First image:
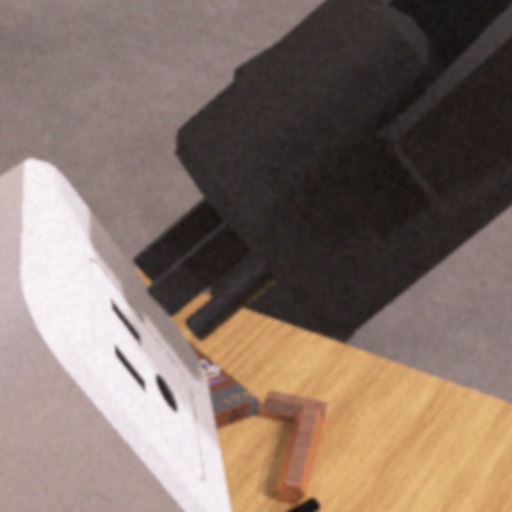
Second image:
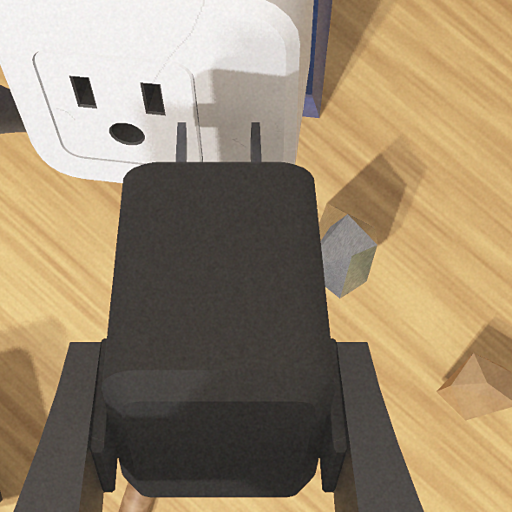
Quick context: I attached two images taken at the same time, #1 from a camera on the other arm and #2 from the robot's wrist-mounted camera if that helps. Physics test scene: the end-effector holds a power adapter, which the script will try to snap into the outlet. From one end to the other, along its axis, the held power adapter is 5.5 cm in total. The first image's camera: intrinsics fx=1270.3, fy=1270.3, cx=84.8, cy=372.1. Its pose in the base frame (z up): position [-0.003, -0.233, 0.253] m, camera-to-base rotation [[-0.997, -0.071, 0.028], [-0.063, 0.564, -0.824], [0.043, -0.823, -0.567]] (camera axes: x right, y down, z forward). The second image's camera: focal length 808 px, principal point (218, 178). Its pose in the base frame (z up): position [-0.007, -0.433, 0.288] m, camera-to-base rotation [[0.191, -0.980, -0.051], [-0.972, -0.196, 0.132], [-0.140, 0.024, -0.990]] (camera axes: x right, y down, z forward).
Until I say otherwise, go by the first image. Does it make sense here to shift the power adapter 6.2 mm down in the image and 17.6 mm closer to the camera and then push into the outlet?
Not yet. Tilt the power adapter's rear end 10.3° down in the image and 5.5° closer to the camera, pivoting on its tip. Roll it 2.3° counterclockwise, as seen from its rear end. Then make that move, and slide it straight in.
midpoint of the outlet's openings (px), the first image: (146, 367)
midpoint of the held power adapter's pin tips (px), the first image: (170, 309)
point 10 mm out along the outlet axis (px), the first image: (202, 336)
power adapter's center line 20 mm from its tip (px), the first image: (264, 229)
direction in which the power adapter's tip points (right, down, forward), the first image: [-0.75, 0.63, 0.20]
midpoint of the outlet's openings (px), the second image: (122, 114)
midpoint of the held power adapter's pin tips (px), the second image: (218, 153)
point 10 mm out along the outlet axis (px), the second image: (109, 158)
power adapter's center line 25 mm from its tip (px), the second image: (218, 268)
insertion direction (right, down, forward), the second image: [0.17, -0.81, 0.56]
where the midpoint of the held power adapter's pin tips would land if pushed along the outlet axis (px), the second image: (222, 136)
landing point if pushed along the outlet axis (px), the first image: (150, 320)
